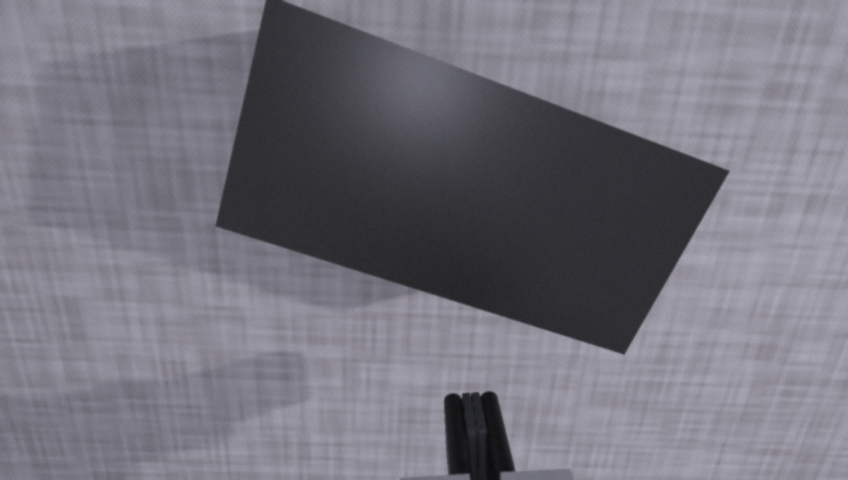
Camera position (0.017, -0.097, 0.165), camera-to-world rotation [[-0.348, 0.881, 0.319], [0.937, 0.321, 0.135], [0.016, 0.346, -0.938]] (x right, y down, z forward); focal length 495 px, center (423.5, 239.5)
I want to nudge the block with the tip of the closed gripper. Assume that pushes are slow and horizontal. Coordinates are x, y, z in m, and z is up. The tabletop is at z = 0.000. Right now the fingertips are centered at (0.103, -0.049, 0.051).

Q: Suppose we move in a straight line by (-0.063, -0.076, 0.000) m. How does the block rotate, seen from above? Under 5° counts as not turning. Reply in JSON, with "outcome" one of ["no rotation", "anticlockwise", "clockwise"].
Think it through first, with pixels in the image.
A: The push goes from (471, 422) to (262, 116).
In the image, it goes mostly up.
The center of mass is at (457, 167). Projected to the push's height, it's at (464, 185).
The push's line passes left of the center of mass.
Pushing up, left of the center of mass, turns it clockwise.
Answer: {"outcome": "clockwise"}

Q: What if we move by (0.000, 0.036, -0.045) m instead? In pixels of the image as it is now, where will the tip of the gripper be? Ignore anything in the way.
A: (545, 366)

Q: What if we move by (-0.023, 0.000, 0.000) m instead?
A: (502, 358)

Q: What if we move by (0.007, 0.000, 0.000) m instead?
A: (462, 440)

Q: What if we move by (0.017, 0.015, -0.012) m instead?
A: (489, 450)

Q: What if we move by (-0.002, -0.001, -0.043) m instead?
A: (458, 337)

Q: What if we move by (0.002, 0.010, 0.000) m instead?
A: (499, 437)
